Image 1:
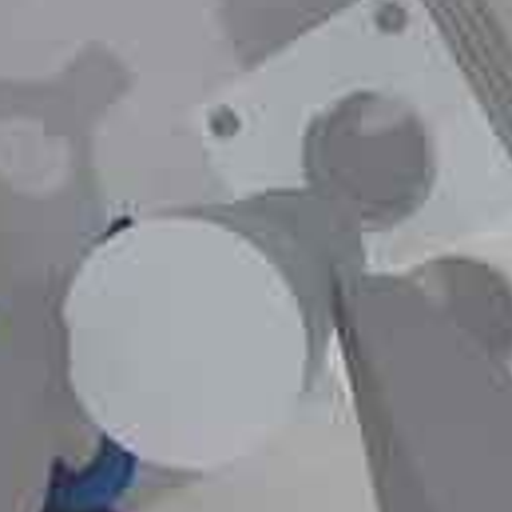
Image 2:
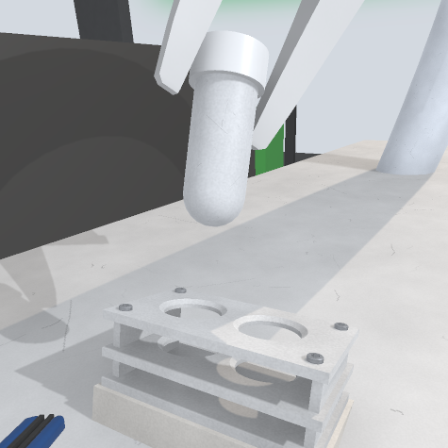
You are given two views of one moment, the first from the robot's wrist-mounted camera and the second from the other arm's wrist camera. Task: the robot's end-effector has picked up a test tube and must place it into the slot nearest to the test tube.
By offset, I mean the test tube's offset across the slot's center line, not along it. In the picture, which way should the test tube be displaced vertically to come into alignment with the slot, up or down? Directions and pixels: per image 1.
Up

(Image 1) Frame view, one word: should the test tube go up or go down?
up

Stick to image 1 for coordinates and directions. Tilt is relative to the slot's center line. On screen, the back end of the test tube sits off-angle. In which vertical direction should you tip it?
Down

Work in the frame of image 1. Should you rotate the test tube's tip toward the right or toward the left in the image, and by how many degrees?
Toward the right, 5°

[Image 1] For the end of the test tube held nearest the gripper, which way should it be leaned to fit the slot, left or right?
left
